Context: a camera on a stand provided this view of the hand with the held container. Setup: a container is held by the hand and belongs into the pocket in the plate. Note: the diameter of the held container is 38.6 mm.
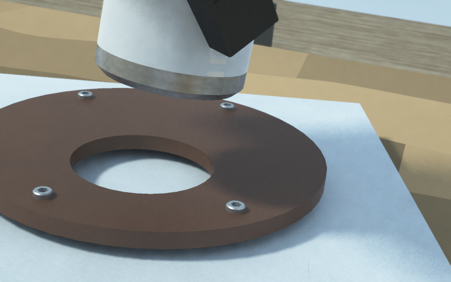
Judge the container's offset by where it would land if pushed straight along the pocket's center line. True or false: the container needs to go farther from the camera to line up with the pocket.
True
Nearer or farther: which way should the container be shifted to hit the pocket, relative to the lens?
Farther
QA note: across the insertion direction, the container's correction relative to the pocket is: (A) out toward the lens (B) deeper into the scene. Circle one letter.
B
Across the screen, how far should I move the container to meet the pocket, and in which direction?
5 mm to the left
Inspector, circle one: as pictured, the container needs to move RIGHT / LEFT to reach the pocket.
Left
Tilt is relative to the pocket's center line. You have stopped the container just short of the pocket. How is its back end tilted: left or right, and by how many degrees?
Right, 6°
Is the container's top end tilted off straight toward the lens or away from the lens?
Away from the lens, 4 degrees.
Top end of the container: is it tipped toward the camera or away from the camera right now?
away
